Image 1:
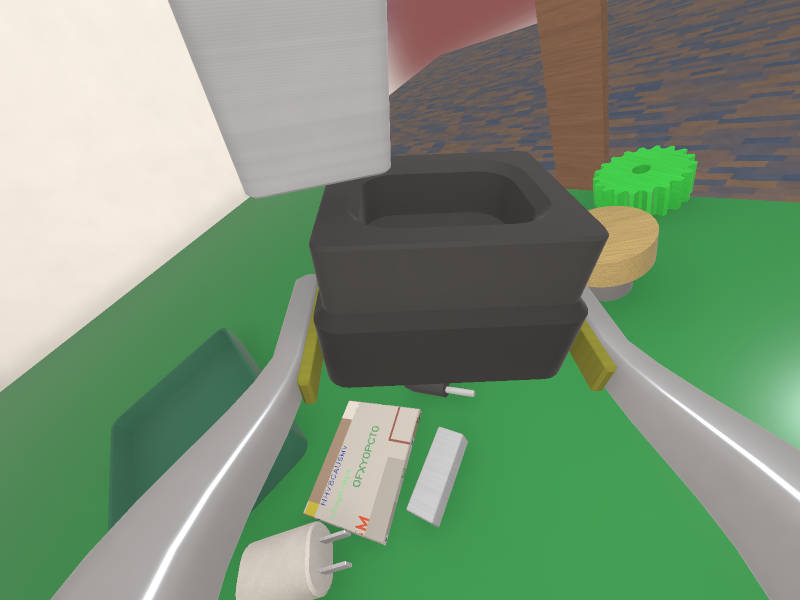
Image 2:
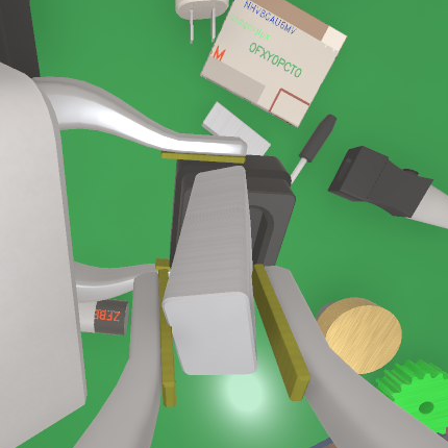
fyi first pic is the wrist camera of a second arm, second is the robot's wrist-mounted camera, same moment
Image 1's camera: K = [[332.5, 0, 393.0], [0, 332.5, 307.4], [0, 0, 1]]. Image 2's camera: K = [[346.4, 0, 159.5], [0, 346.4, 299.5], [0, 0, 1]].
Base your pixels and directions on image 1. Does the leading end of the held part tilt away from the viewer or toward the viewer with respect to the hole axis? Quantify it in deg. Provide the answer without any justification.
8° away
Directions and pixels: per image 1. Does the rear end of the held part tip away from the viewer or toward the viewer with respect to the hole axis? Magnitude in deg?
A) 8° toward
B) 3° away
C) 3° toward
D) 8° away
A
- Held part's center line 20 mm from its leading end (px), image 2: (219, 246)
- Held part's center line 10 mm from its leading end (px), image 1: (290, 52)
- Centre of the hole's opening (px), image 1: (442, 187)
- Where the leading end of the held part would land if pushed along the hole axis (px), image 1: (322, 208)
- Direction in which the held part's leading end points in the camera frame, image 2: [0.17, -0.64, 0.75]
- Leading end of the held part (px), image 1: (313, 163)
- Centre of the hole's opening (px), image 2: (229, 247)
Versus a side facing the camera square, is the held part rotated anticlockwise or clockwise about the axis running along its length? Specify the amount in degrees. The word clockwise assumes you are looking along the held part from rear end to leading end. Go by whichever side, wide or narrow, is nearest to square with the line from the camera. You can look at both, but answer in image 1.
5° anticlockwise
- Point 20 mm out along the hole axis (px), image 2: (239, 295)
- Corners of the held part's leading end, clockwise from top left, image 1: (240, 153), (365, 132), (394, 173), (247, 203)
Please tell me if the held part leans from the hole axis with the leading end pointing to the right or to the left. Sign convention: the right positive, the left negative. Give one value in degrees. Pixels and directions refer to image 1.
0
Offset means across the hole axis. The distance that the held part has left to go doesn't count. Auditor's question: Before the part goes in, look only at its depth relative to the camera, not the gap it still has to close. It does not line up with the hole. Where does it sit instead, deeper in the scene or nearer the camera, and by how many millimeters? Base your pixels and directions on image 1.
Nearer the camera, 4.6 mm
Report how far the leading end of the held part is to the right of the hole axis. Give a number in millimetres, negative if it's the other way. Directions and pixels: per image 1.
-15.4
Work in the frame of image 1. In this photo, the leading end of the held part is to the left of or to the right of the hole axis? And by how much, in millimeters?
15.4 mm left
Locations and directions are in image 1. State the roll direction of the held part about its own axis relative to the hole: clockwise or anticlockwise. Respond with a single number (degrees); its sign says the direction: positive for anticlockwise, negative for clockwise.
17
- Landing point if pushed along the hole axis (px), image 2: (221, 191)
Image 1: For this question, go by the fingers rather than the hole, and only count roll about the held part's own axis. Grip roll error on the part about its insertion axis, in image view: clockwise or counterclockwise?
counterclockwise
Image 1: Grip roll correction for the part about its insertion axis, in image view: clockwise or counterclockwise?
clockwise
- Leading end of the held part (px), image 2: (223, 201)
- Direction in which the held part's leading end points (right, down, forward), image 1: [0.02, 0.64, 0.77]
